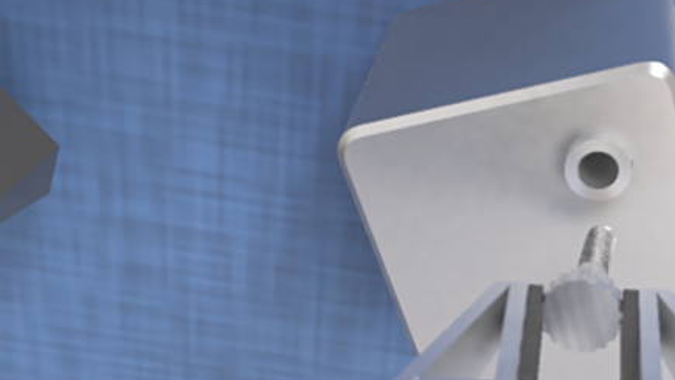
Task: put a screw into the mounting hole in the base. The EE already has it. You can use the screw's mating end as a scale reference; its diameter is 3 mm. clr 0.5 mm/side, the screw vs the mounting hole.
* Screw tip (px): (601, 238)
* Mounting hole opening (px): (598, 170)
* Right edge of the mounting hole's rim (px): (619, 171)
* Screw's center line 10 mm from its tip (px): (589, 282)
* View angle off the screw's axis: 25°
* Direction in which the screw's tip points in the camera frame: [0.11, -0.48, 0.87]
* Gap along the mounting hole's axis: 2.3 mm
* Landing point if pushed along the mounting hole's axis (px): (601, 227)

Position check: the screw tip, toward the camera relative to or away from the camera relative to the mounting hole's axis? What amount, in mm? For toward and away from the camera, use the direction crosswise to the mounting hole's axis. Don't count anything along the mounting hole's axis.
Away, 6.2 mm

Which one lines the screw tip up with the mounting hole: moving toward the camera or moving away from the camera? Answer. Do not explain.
Toward

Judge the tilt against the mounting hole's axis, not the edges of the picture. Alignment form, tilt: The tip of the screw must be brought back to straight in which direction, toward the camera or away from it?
The tip must be brought back 5° toward the camera.

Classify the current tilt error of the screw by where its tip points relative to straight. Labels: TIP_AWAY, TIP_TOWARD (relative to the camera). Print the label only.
TIP_AWAY

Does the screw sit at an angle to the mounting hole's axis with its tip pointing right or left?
Right

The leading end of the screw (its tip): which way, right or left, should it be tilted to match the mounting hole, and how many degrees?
Left, 5°
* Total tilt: 7°
